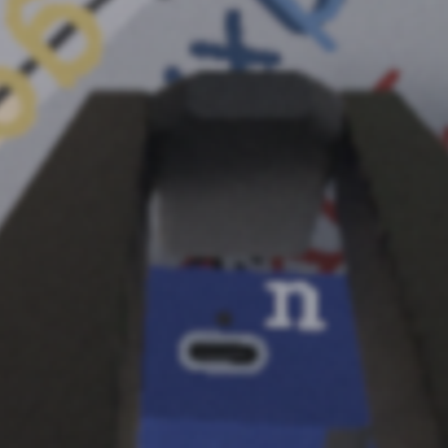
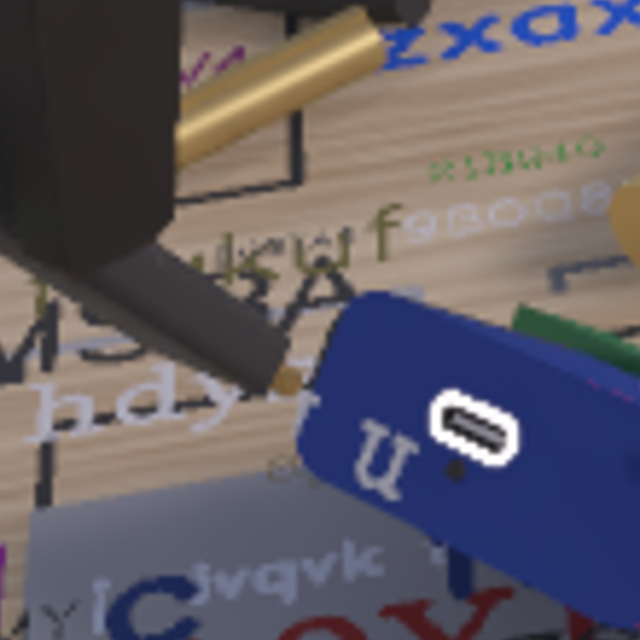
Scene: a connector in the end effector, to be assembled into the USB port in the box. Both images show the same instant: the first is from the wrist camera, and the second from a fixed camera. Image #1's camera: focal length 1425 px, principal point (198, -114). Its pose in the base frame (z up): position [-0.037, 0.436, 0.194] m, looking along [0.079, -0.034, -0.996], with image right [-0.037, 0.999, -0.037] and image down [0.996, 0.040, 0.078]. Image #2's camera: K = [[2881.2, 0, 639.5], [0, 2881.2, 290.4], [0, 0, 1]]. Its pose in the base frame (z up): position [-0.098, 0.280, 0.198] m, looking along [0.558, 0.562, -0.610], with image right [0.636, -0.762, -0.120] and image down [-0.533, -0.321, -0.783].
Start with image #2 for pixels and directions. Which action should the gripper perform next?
Swing the connector's rear end 13° toward the bottom of the picture, pivoting on its leading end. Twist it 3° clockwise, as seen from its rear end. Move the connector 0.6 mm toward the viewer. Then slide it straight in.
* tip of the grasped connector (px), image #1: (232, 245)
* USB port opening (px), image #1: (222, 352)
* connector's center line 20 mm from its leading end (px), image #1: (238, 194)
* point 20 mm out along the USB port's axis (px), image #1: (225, 280)
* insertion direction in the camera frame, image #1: [0.00, 0.64, 0.76]
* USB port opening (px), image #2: (473, 428)
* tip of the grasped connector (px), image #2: (267, 375)
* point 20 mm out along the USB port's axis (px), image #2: (338, 394)
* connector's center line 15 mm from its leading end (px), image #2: (162, 305)
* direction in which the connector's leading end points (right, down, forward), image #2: [0.45, 0.39, 0.80]
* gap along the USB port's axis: 28.7 mm
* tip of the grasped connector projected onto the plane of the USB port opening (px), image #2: (469, 425)
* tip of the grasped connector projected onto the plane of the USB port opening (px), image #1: (228, 353)
